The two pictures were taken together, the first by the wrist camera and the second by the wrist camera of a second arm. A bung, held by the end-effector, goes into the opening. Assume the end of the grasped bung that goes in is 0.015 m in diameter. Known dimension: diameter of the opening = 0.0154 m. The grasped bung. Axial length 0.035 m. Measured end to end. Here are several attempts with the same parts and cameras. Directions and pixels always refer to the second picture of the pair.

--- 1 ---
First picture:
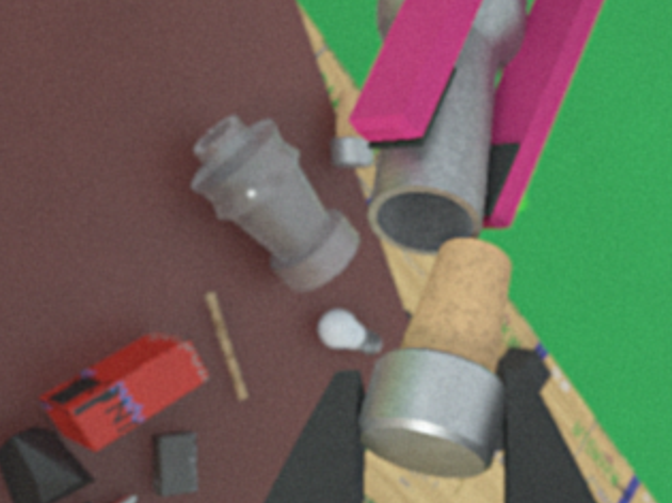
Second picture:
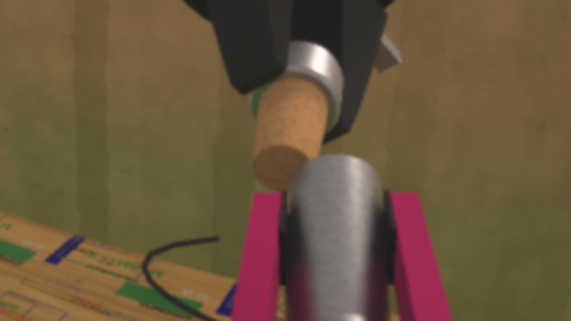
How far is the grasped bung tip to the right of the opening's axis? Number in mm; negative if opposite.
-10.3

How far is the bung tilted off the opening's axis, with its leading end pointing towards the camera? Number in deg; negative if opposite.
7

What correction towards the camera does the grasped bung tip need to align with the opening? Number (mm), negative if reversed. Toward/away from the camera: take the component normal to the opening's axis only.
-2.7

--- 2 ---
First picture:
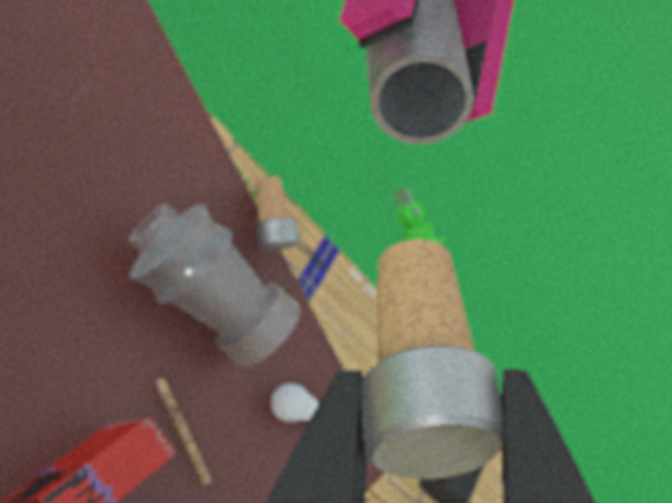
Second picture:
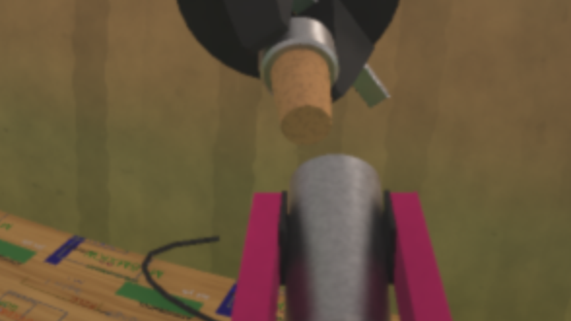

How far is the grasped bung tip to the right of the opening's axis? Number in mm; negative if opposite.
-6.1

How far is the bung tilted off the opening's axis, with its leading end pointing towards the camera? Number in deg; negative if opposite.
4

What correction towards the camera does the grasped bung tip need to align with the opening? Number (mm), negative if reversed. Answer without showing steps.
9.7
